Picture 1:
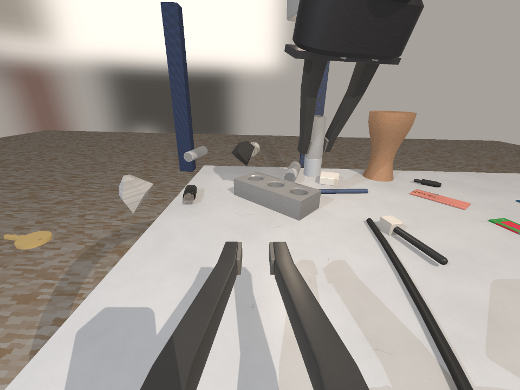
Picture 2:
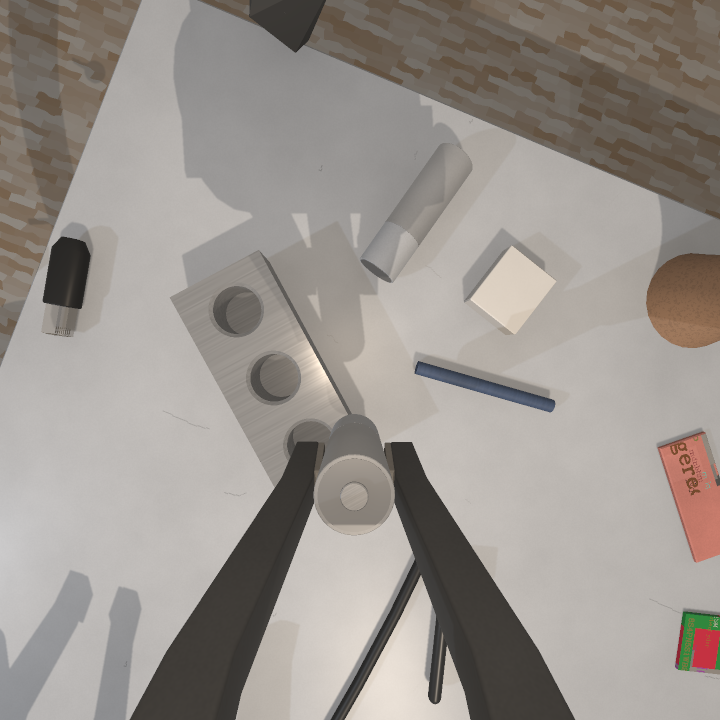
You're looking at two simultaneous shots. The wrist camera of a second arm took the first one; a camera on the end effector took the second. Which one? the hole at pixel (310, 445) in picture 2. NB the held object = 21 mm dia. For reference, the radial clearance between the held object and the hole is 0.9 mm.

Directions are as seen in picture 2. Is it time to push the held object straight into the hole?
No. Move the held object 20.8 mm left and 7.3 mm down in the image. Then push it straight in.
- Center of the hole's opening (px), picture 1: x=298, y=191
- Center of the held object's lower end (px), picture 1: x=311, y=174
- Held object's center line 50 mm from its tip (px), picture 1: x=315, y=134
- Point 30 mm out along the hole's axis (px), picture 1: x=301, y=167
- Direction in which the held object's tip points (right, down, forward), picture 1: [0.00, 0.92, 0.38]
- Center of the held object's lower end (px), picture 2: x=354, y=438
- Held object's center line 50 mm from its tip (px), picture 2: x=354, y=472
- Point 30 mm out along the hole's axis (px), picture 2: x=302, y=463
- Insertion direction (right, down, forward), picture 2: [-0.02, -0.02, 1.00]
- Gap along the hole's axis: 17.4 mm
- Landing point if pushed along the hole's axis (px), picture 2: x=354, y=430
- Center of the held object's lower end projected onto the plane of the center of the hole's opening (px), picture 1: x=310, y=187
